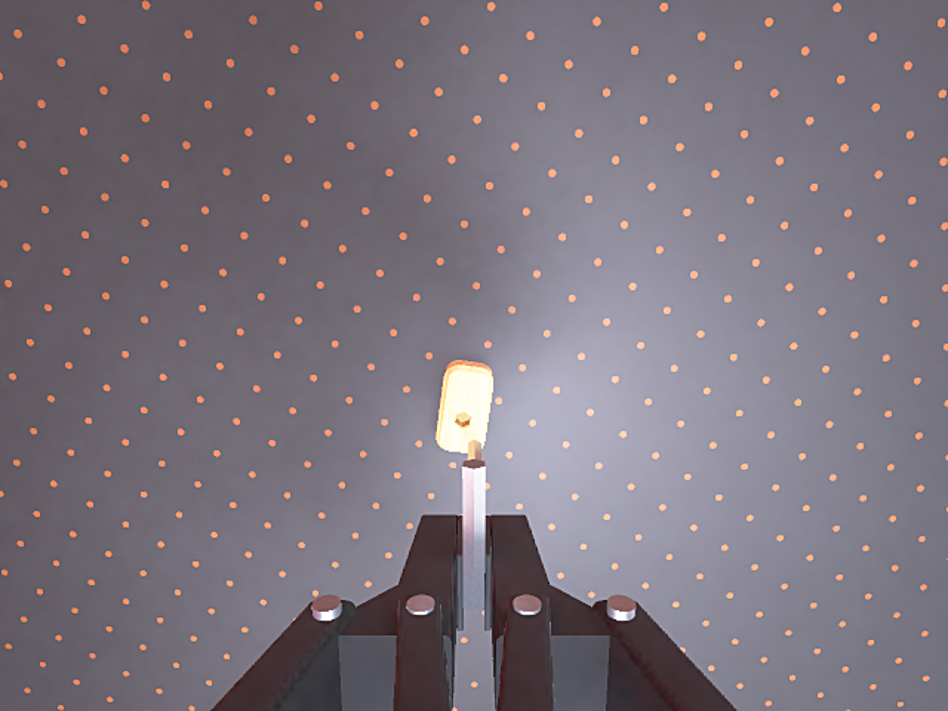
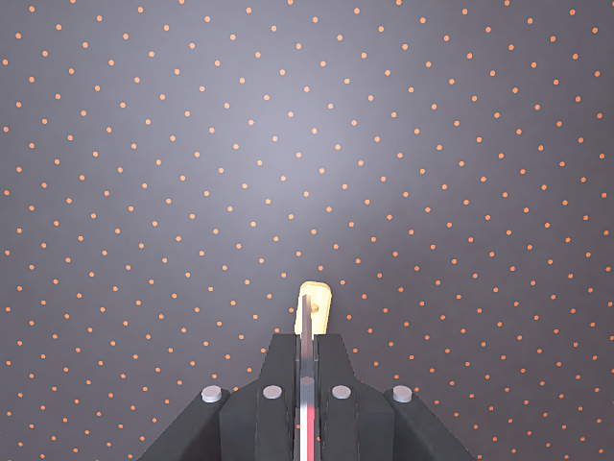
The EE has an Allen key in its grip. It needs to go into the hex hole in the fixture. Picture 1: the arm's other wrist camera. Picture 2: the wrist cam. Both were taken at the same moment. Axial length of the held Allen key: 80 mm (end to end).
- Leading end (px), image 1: [474, 445]
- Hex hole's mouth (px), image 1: [462, 420]
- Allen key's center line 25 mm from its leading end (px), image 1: [474, 478]
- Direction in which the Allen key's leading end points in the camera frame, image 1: [0.00, -0.22, 0.97]
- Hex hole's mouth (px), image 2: [314, 308]
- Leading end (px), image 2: [306, 297]
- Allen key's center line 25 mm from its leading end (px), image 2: [306, 318]
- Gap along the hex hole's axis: 3.9 mm
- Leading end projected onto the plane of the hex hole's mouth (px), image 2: [306, 295]
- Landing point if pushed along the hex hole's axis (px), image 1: [474, 441]

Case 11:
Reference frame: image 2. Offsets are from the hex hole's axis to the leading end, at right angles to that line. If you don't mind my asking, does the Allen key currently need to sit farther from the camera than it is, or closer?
farther

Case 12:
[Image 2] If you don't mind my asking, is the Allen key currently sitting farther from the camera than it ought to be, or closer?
closer

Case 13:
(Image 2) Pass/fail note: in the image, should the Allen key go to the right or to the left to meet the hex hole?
To the right

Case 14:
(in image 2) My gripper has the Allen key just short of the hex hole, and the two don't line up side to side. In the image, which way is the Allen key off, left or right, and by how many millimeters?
Left, 3.7 mm

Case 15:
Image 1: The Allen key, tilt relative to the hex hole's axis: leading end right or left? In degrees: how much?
0°
